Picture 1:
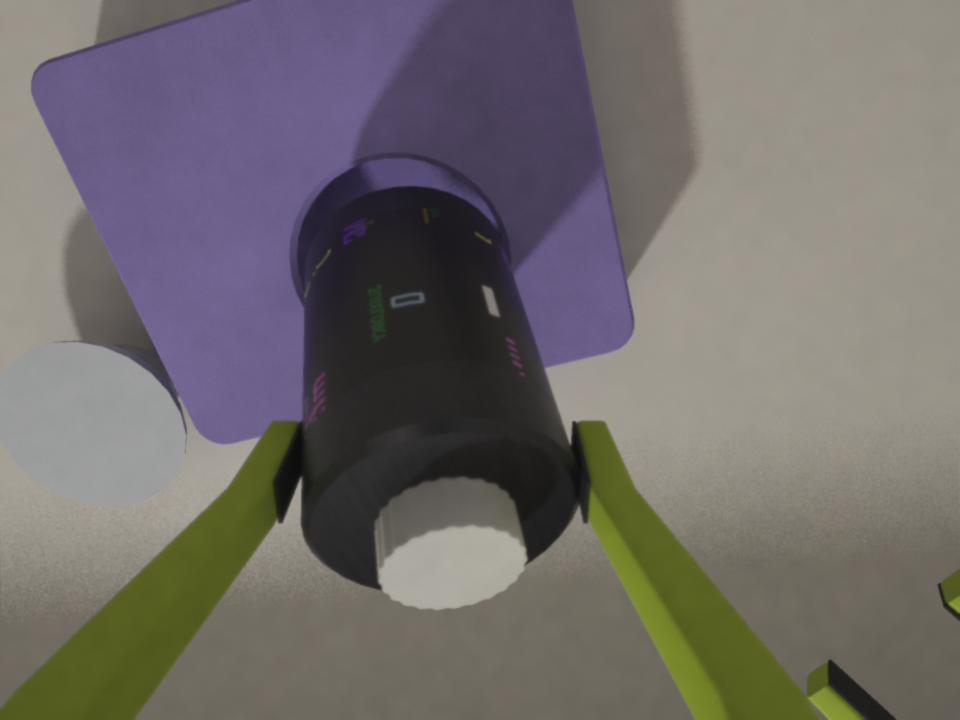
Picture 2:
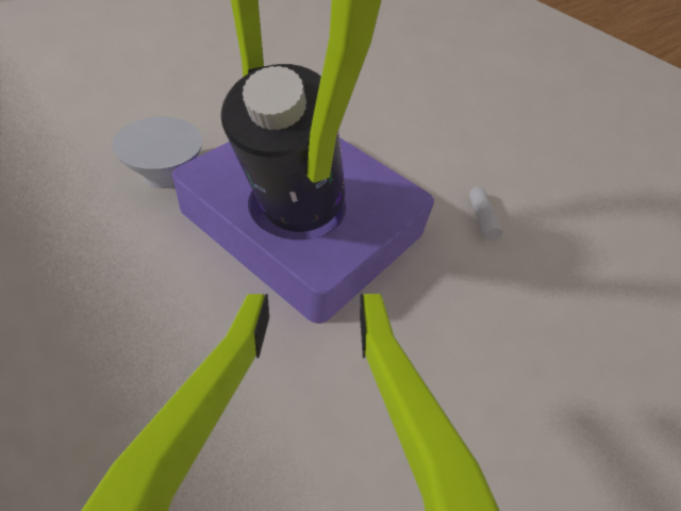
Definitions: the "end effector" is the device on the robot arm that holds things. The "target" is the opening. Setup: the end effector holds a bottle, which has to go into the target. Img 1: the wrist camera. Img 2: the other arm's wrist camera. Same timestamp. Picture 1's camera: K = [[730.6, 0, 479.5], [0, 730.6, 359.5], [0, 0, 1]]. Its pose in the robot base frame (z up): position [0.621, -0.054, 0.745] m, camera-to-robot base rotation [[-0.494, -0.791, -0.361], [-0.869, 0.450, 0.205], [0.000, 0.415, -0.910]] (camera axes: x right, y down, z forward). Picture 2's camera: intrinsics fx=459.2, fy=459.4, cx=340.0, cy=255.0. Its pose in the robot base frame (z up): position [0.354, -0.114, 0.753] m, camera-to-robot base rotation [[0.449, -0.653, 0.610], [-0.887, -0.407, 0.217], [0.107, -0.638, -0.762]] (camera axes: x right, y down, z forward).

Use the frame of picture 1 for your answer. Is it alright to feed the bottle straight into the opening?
Not yet. Tilt the bottle's rear end 15 deg left and 14 deg closer to the camera, pivoting on its leading end. Shift the bottle 3 mm left and 3 mm farther from the camera. Then slide it straight in.
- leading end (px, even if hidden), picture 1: (407, 272)
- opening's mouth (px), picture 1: (400, 266)
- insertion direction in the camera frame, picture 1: [0.00, -0.41, 0.91]
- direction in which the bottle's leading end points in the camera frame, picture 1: [-0.16, -0.67, 0.73]
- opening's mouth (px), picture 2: (297, 203)
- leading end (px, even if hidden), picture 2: (302, 194)
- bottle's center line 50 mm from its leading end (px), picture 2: (290, 154)
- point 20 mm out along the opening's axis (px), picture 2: (298, 183)
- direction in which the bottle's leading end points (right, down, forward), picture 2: [0.07, 0.37, 0.92]
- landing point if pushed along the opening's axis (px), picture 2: (301, 205)
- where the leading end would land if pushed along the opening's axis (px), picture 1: (410, 261)
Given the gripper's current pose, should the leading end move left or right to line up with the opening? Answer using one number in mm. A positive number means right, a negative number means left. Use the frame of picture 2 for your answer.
-3
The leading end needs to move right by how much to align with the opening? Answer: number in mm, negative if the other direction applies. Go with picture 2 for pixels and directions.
-3
